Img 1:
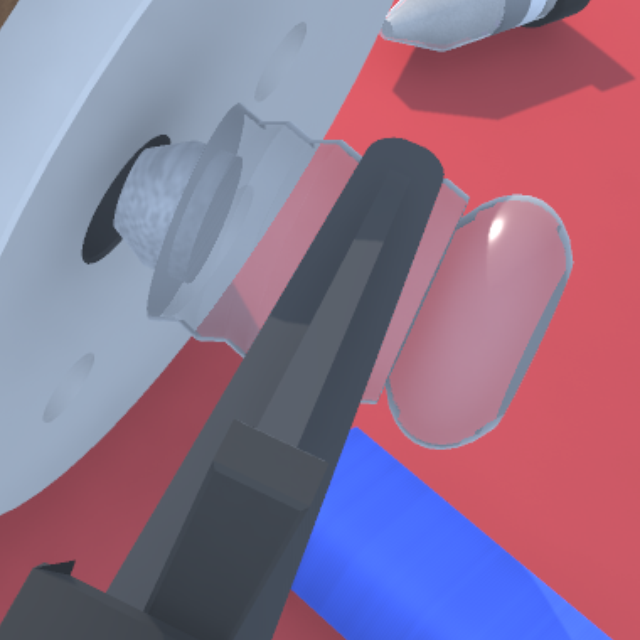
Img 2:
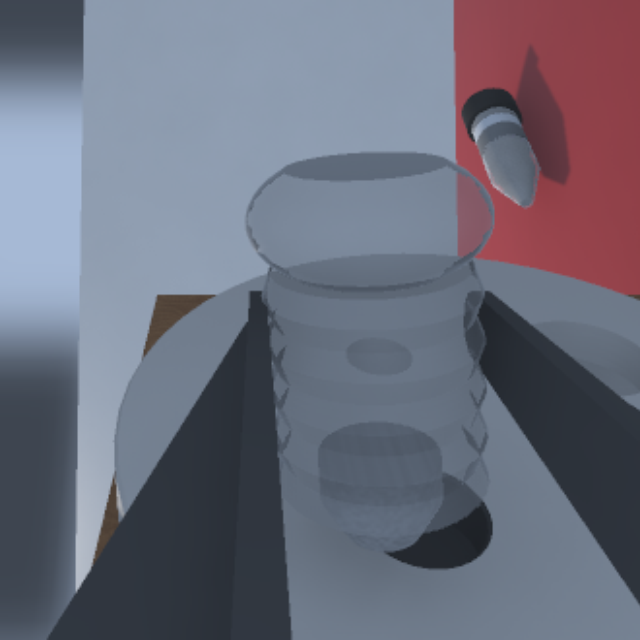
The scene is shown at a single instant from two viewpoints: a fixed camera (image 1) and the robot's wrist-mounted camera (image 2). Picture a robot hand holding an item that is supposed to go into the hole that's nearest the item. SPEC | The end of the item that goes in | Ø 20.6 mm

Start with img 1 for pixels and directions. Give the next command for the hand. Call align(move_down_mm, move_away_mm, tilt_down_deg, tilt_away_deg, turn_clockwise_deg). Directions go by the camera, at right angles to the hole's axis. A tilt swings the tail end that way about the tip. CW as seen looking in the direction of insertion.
align(2.0, 9.8, 10, -4, 0)
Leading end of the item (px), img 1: (132, 188)
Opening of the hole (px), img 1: (126, 200)
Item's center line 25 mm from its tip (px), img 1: (283, 248)
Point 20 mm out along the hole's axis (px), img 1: (229, 265)
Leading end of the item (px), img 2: (382, 526)
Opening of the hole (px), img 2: (422, 513)
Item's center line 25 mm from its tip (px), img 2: (375, 390)
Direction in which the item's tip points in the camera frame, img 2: [0.08, 0.98, 0.17]
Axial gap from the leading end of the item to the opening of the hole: 2.6 mm
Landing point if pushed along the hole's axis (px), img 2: (381, 537)
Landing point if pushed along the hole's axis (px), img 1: (118, 180)

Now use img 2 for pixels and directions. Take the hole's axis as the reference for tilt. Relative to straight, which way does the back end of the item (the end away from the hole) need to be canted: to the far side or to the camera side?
Camera side

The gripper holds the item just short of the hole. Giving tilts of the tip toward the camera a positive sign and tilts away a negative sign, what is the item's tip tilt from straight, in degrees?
+9°
